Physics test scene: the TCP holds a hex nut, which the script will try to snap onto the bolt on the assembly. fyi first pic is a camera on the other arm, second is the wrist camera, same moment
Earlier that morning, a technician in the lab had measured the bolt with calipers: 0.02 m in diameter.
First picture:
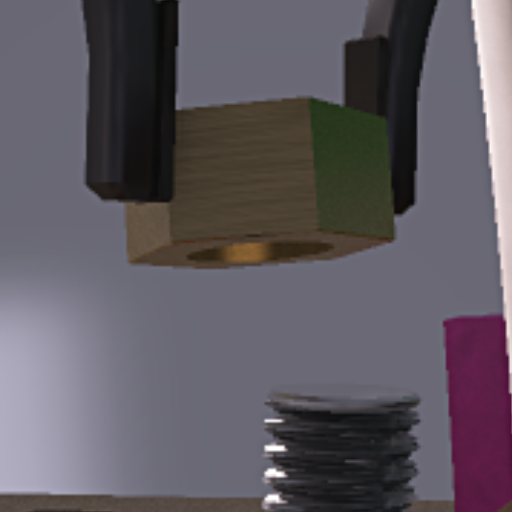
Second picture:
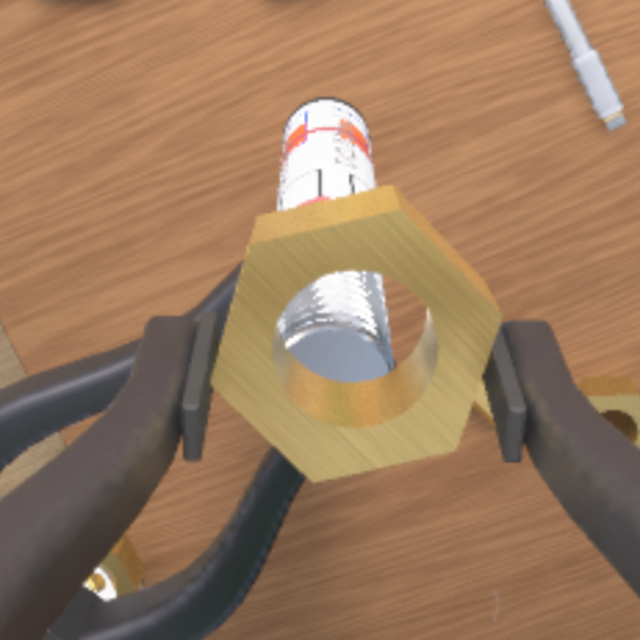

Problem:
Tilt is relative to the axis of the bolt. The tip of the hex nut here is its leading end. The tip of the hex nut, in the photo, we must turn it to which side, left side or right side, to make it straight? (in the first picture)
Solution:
left
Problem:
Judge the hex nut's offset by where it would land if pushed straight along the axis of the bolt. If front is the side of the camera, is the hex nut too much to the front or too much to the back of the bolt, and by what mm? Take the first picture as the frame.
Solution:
Too much to the back, 16.6 mm.
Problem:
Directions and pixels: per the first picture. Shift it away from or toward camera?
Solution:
Toward
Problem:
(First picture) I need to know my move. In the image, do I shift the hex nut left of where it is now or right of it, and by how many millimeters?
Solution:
Right of it, 11.3 mm
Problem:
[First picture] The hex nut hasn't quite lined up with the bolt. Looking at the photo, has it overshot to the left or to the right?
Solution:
It has overshot to the left.
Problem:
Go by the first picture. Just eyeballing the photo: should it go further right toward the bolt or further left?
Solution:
It should go further right.
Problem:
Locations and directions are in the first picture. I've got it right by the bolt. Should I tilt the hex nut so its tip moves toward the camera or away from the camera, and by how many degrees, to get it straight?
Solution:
Tip away from the camera, 6°
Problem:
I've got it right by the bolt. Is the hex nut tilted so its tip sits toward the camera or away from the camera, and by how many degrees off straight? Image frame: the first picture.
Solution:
Tip toward the camera, 6°
